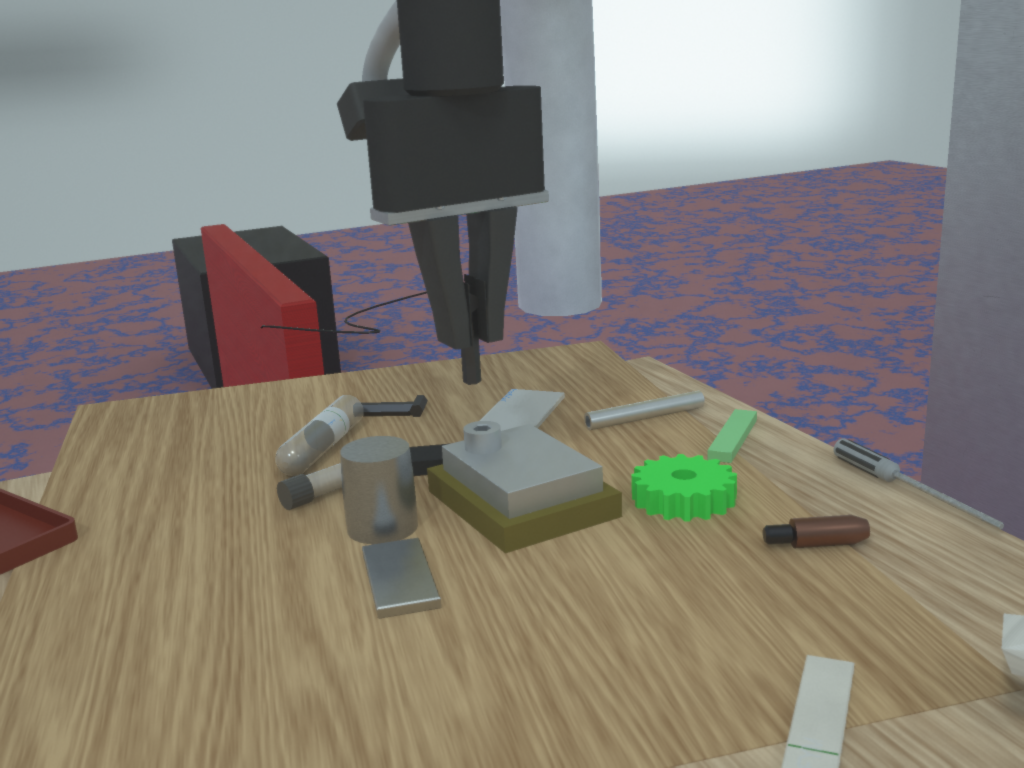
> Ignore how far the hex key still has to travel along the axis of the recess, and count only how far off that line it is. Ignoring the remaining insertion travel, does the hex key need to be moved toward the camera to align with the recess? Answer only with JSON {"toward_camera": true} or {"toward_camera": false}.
{"toward_camera": false}
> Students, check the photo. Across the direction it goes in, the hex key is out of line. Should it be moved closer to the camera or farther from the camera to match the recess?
Farther
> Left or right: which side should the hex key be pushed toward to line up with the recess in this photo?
right
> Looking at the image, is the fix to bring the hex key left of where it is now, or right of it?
The fix is to bring it right.
